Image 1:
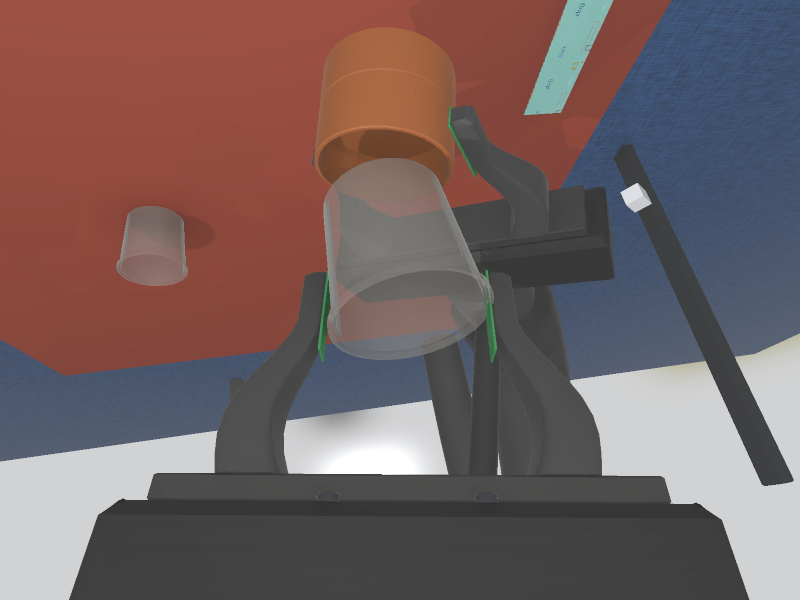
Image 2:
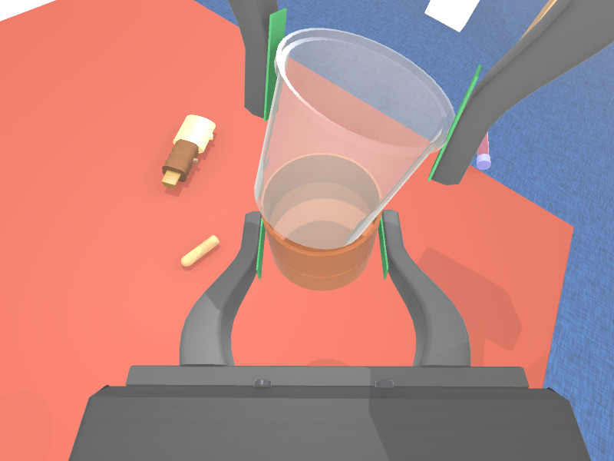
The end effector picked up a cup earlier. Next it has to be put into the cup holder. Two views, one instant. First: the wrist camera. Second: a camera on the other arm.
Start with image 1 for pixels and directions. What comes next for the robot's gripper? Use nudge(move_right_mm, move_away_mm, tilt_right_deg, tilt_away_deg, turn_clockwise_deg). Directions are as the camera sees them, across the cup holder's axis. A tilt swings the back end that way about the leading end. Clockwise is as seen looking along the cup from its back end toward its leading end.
nudge(-0.5, -6.8, -13, 17, 0)

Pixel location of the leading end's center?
(383, 205)

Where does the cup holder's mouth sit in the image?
(384, 170)

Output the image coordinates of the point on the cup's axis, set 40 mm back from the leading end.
(407, 302)

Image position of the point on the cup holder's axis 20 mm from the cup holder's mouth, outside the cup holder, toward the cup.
(380, 225)

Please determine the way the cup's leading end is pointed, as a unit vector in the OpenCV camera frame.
[-0.20, -0.82, 0.53]

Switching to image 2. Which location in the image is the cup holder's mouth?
(321, 199)

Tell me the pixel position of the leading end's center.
(312, 199)

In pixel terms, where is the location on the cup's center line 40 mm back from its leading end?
(360, 102)

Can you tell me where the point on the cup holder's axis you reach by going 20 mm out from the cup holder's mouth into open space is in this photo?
(320, 165)

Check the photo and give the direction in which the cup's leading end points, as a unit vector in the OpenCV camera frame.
[-0.30, 0.58, 0.76]

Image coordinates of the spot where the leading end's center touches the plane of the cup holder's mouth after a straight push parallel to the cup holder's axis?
(313, 213)

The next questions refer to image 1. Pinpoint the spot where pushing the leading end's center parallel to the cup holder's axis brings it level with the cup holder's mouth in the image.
(385, 180)
